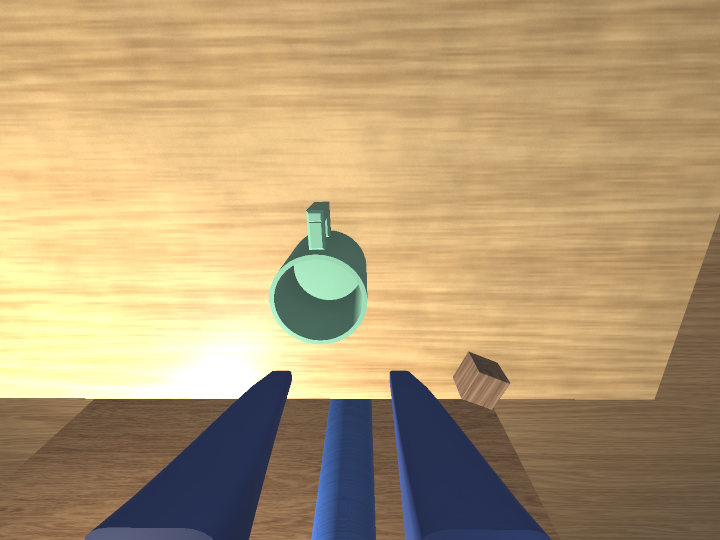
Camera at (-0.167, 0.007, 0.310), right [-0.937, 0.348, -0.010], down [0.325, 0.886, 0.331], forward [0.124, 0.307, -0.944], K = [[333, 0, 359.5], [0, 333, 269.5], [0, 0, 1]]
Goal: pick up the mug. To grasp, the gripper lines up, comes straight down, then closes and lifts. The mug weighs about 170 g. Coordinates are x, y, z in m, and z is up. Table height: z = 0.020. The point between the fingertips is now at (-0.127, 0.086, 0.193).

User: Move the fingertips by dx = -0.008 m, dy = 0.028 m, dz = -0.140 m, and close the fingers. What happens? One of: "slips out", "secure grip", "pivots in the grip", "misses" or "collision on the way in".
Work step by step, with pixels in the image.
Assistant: Open fingertips: (347, 294) and (396, 294)
Their height above the table: 0.033 m
Way in: clear.
The fingers overlap it by 0.043 m from their tips.
Width at the pads: 0.004 m
Once gripped, the pads press on it head-on.
Weight: about 170 g
Center of mass: (324, 272), 0.036 m horizontally from the middle of where it's gripped
The pads can hold that.
Answer: secure grip

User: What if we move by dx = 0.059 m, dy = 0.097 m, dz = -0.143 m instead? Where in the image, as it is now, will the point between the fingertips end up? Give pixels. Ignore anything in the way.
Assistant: (330, 379)

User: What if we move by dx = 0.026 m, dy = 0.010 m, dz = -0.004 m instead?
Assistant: (296, 402)

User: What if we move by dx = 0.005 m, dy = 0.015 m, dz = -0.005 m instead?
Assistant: (343, 397)

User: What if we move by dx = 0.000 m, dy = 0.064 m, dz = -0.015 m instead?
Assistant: (387, 455)
